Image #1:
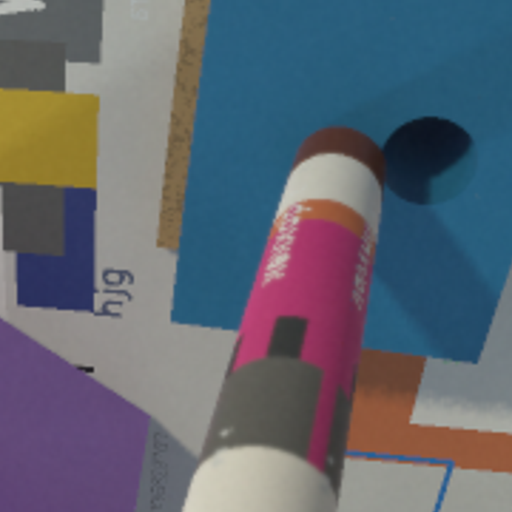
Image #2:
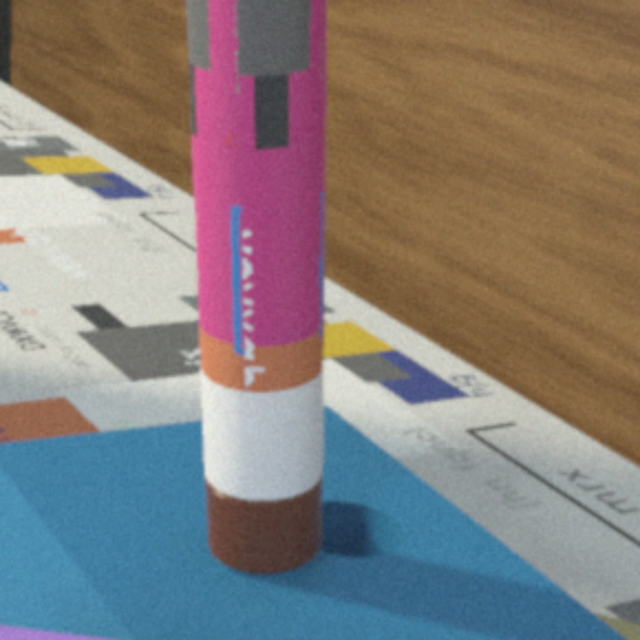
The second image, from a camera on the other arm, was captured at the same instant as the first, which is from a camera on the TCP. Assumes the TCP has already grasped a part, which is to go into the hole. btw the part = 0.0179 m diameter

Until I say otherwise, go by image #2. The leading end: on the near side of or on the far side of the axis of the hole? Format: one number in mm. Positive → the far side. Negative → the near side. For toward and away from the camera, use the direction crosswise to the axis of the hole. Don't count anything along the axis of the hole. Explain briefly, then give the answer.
Image #2: leading end at (265, 546), hole at (346, 528)
Image #1: leading end at (340, 166), hole at (429, 161)
Let g be the gap along the axis, d the offset away from image #2's camera, and s the offset to the right in image #2
s ≈ -12.6 mm
In image #2 it looks -4.6 mm out along the axis: 0.89 g + 0.46 d + 0.01 s = -4.6
In image #1 it looks -16.9 mm across the axis (right is positive): 0.87 d + 0.5 s = -16.9
Solving: g = 1.3 mm, d = -12.2 mm
=> -12.2

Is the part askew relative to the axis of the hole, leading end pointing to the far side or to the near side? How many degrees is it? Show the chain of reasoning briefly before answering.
If it were straight, the part would be seen about 62° from end-on
It's seen about 57° from end-on
Its tail end leans 62 - 57 = 5° to the near side, so its leading end points to the far side
=> far side, 5°

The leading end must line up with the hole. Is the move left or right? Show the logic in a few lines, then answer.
Leading end at (265, 546), hole at (346, 528)
Gap along the axis ≈ 1.3 mm
Pushed straight in, it lands at (264, 553)
Its miss has a component of 78.3 px left
Scale that way ≈ 6.21 px/mm
Offset = 78.3 / 6.21 = 12.6 mm
=> right

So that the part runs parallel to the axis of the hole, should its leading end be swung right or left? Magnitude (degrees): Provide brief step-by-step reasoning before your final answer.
Leading end at (265, 546)
50 mm back along its center line: (260, 245)
If it were straight, that would be at (301, 237)
The difference has a component of 37.9 px left
At about 7.12 px/mm, that's 37.9 / 7.12 = 5.3 mm
Its tail end leans asin(5.3 / 50) = 6° that way, so its leading end points right
=> left, 6°
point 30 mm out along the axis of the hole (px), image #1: (449, 236)
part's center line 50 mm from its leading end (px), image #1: (308, 304)
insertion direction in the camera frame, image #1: [0.00, -0.65, 0.76]
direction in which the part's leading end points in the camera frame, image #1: [0.15, -0.64, 0.75]
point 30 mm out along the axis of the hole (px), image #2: (371, 358)
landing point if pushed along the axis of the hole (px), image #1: (340, 163)
